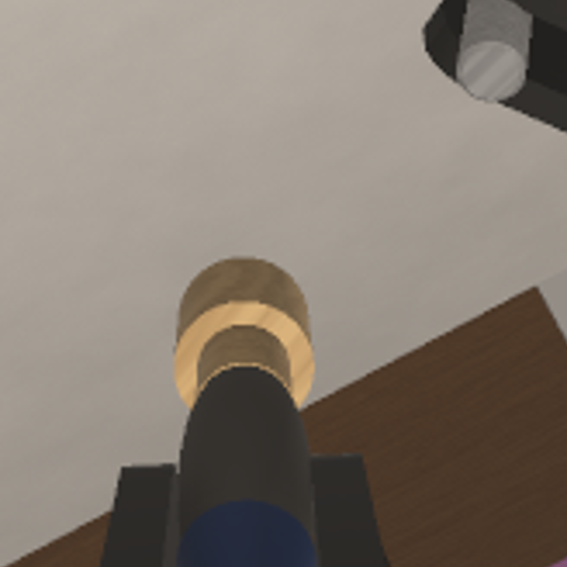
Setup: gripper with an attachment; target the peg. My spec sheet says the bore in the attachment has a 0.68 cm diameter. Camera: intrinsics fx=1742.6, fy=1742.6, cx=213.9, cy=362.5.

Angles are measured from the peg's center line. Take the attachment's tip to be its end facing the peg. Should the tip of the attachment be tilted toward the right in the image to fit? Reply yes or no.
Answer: yes

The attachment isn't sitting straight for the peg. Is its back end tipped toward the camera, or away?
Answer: Toward

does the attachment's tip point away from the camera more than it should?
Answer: yes

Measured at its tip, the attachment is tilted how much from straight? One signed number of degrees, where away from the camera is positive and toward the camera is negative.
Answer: +20°

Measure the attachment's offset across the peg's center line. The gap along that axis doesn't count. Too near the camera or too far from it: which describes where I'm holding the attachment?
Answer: Too far from it.

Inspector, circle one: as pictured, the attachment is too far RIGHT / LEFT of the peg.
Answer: Left
